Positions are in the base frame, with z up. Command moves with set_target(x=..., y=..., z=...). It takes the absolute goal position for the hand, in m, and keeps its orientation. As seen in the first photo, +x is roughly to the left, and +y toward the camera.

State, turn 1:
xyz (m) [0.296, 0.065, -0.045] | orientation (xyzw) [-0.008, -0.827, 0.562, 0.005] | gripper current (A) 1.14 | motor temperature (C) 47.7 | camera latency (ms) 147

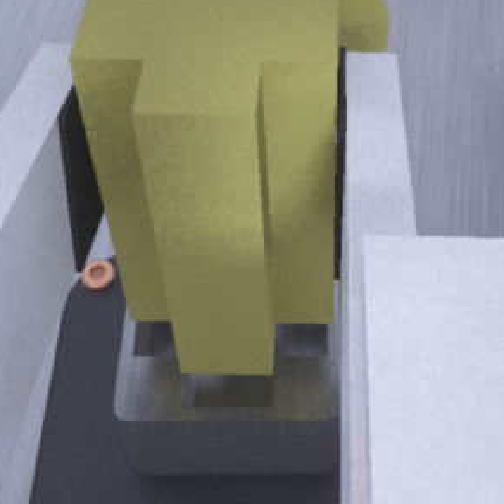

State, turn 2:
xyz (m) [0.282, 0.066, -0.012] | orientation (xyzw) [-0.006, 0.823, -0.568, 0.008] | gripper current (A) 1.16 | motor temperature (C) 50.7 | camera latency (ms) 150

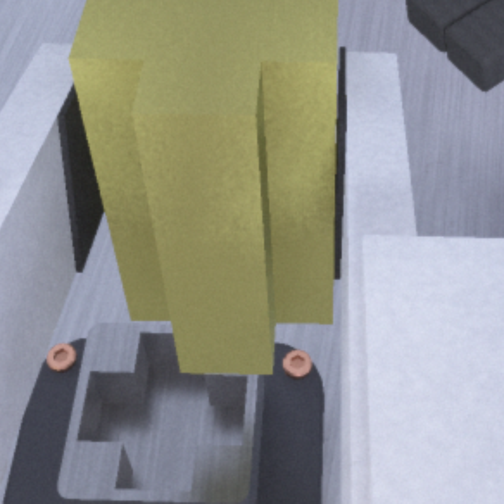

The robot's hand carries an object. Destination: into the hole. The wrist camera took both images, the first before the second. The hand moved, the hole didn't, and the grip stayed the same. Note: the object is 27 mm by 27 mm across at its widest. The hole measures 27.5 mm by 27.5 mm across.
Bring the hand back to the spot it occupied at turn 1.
set_target(x=0.296, y=0.065, z=-0.045)

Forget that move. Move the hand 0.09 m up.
set_target(x=0.282, y=0.066, z=0.078)
